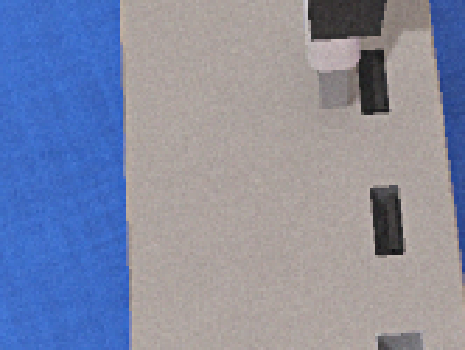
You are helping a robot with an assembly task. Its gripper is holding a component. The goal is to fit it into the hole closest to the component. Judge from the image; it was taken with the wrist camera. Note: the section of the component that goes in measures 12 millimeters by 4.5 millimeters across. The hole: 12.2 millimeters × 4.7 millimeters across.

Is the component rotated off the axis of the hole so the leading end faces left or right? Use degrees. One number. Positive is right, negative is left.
0.0
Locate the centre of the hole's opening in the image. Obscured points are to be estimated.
(372,81)
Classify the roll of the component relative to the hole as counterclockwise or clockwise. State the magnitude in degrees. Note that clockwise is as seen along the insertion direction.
0.0 degrees
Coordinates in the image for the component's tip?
(331,77)
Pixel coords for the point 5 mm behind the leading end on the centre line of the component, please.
(331,59)
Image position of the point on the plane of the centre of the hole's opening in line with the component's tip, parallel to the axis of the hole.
(331,84)
